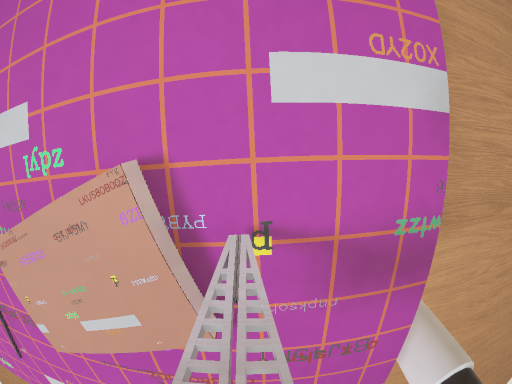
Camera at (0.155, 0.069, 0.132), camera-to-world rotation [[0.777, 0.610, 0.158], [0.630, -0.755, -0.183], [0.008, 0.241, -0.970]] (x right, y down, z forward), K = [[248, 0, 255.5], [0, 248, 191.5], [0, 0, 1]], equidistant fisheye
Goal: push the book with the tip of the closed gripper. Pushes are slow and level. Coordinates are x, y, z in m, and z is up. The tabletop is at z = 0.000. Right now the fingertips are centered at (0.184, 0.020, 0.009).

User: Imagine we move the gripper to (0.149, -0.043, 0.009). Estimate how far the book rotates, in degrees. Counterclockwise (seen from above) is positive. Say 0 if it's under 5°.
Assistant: 0

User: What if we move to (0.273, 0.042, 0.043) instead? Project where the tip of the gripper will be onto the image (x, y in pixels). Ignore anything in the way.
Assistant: (391, 320)

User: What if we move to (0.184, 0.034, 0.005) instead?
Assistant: (256, 215)
